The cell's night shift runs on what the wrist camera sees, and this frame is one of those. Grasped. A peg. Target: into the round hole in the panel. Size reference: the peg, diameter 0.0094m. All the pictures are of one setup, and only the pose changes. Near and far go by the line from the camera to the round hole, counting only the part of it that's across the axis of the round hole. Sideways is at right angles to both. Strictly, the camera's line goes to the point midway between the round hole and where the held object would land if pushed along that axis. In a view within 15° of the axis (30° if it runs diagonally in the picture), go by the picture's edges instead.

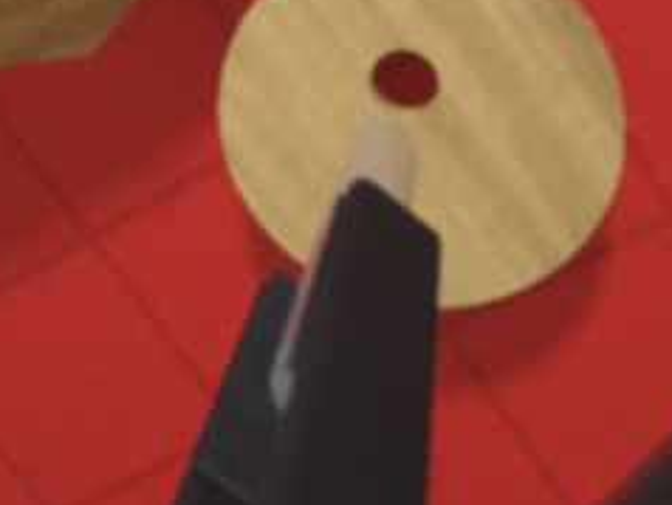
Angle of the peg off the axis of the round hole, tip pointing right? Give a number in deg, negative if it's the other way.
-4
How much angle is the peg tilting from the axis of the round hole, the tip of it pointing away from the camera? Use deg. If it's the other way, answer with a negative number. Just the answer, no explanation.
9
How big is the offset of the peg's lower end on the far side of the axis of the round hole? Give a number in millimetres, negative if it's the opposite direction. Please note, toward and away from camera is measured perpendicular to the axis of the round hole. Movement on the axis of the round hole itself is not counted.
1.2
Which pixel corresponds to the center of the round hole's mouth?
(404, 82)
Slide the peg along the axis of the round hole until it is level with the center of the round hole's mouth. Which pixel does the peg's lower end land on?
(408, 92)
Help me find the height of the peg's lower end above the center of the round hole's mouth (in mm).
21.5

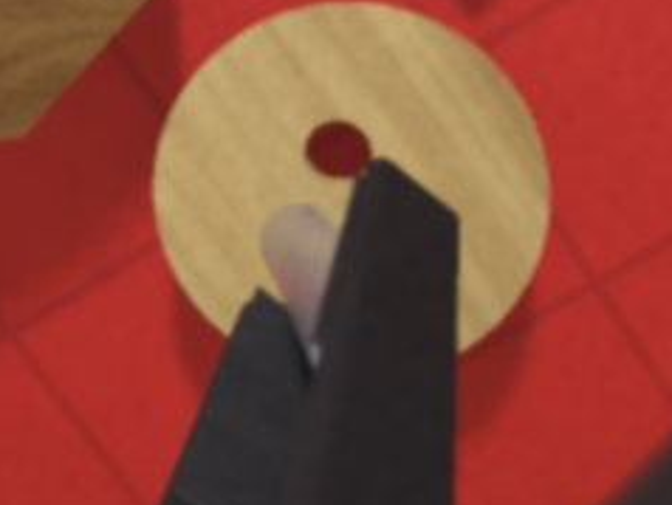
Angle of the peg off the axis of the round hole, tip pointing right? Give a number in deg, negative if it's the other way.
-9
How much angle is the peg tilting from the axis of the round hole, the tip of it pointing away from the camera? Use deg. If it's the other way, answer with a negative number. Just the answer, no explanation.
18
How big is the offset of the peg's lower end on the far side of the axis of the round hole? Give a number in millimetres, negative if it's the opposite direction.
3.0
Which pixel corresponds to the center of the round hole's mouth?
(338, 152)
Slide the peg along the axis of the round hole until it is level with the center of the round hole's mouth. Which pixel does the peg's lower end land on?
(325, 168)
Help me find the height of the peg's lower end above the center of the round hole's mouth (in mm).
27.1

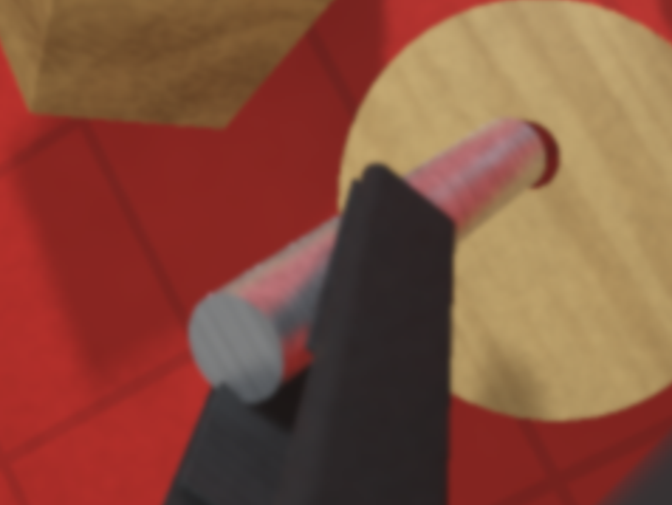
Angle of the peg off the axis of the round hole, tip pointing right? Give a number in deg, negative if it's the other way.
11
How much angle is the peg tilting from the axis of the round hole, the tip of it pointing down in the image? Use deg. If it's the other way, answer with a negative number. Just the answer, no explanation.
-11
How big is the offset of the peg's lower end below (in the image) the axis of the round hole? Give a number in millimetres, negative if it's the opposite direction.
-2.9
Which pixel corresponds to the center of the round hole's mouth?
(525, 156)
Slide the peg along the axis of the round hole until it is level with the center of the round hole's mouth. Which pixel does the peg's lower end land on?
(544, 136)
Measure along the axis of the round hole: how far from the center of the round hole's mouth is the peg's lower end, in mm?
Can't tell exactly when looking along the axis: probably 14 to 31 mm. A look from the side would settle it.
